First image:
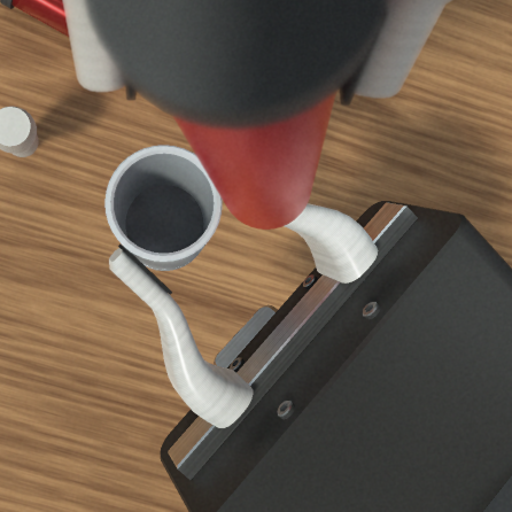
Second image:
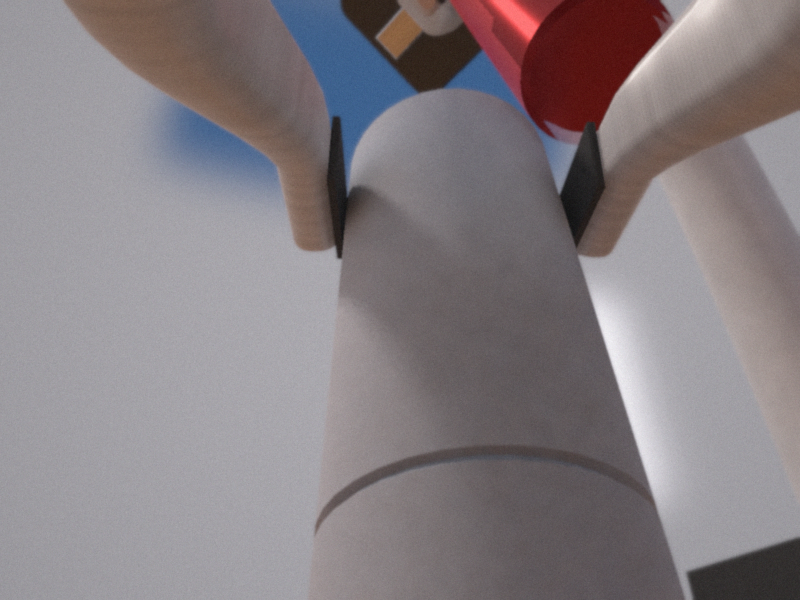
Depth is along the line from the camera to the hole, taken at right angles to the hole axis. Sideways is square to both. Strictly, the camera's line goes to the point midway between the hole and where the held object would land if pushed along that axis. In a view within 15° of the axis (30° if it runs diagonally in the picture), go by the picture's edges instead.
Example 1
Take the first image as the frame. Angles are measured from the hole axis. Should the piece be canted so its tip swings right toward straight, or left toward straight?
Left

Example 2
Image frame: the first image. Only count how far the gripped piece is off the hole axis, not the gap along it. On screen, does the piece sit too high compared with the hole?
Yes

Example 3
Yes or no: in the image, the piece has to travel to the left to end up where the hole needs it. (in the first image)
Yes

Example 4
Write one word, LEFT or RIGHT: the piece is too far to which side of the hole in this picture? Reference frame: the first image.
RIGHT

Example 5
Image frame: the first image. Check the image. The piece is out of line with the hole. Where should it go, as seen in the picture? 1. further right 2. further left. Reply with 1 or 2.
2
